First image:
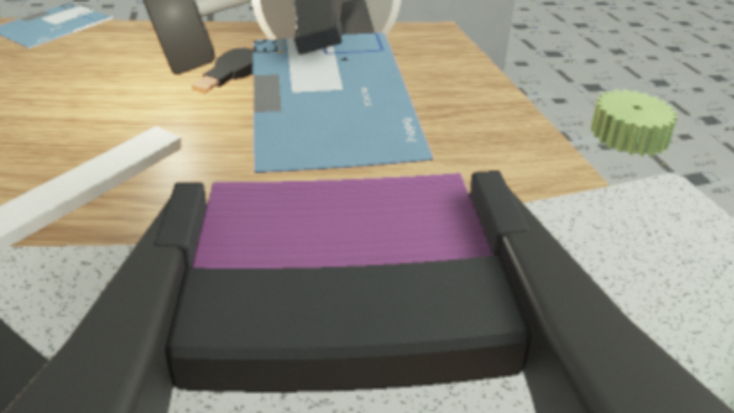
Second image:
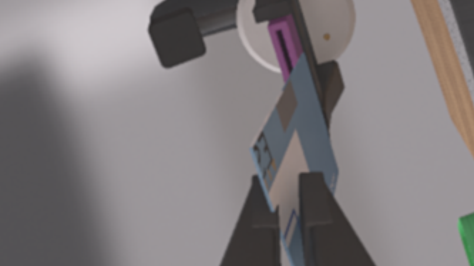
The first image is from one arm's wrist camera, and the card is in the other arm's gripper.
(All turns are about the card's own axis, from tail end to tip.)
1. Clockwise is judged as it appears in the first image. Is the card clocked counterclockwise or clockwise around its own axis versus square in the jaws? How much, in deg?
15 deg clockwise
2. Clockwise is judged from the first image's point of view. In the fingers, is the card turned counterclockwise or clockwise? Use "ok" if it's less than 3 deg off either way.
Clockwise
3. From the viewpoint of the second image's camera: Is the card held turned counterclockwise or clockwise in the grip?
Counterclockwise
